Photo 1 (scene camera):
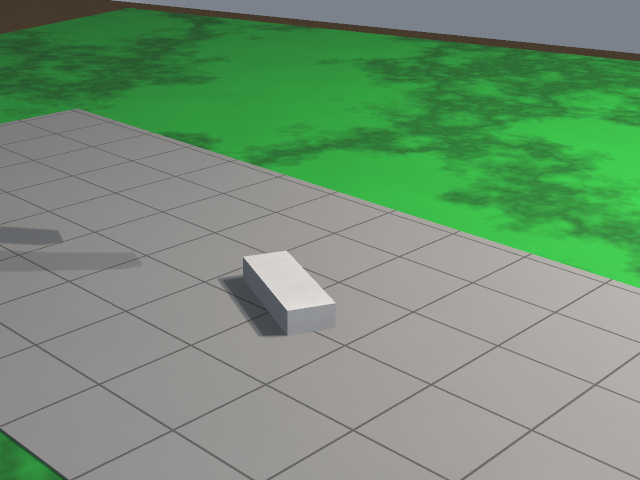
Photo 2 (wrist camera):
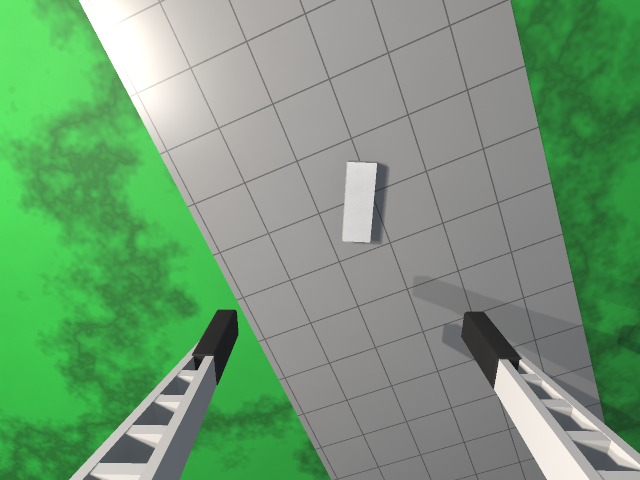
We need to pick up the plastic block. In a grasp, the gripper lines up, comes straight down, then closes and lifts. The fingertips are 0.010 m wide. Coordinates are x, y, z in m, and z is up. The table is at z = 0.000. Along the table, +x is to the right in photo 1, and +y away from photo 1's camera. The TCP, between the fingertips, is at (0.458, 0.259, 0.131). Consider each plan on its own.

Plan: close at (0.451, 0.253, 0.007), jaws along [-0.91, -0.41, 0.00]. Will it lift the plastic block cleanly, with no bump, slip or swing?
Yes

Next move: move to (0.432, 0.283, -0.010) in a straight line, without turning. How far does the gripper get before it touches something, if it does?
About 0.135 m

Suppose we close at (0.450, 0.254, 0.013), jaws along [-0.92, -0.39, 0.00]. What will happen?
The fingers miss it, and close on air.

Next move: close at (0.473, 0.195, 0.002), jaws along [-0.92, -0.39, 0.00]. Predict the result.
The fingers miss it, and close on air.

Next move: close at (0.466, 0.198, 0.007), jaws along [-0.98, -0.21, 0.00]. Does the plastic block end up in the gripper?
No.

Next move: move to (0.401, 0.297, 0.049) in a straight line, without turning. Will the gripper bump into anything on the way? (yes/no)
no

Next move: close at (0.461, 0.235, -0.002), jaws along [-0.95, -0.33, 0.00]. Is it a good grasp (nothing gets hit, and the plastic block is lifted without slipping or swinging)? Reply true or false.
false

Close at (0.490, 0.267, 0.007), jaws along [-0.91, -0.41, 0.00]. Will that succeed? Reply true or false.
false

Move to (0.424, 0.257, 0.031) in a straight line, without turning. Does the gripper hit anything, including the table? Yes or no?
No
